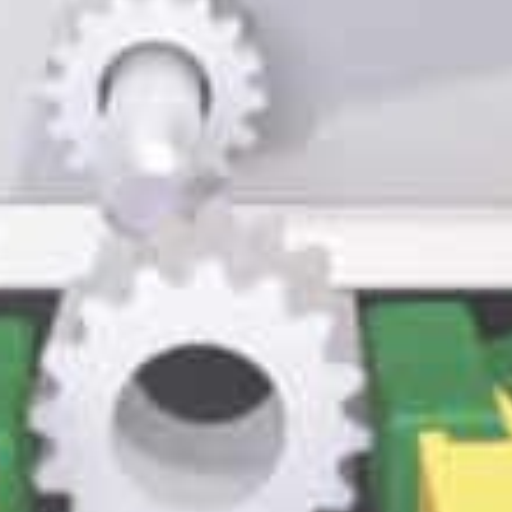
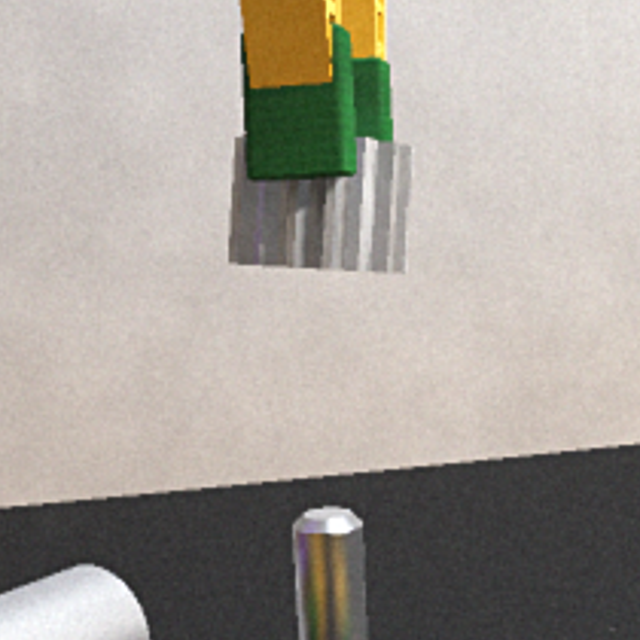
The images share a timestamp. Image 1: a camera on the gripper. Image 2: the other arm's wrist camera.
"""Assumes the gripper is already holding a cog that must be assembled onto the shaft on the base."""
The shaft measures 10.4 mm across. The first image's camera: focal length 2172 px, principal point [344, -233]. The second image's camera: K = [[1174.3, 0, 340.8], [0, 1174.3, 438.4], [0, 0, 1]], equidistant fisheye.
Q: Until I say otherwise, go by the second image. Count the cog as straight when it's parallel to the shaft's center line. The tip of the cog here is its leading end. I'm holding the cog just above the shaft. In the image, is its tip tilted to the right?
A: No
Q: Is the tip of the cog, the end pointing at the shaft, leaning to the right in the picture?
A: No
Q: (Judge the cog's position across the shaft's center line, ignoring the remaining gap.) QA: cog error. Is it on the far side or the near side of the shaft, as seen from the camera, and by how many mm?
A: Near side, 5.3 mm
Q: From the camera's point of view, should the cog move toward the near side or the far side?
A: Toward the far side.
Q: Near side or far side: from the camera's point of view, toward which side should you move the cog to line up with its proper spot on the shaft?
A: Far side
